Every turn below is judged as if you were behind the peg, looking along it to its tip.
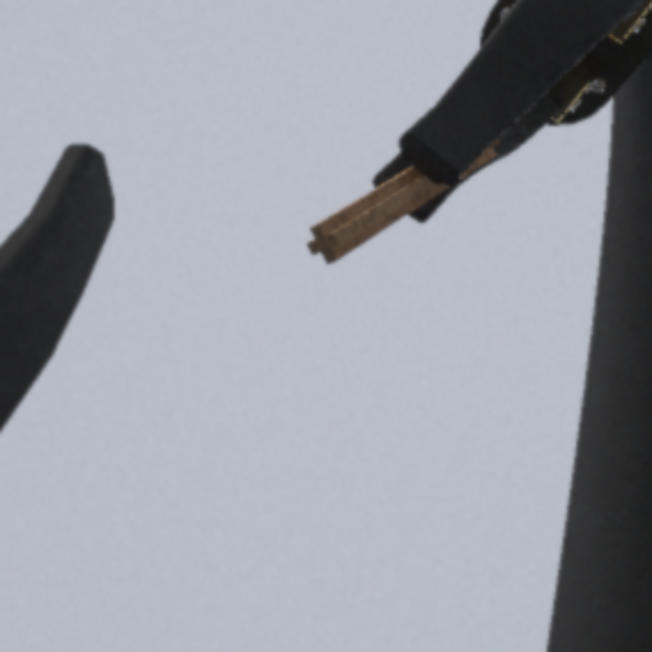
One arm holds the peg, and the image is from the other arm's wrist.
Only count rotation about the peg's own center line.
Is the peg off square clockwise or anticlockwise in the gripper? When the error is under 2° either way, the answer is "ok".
Anticlockwise
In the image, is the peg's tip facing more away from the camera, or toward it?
Toward
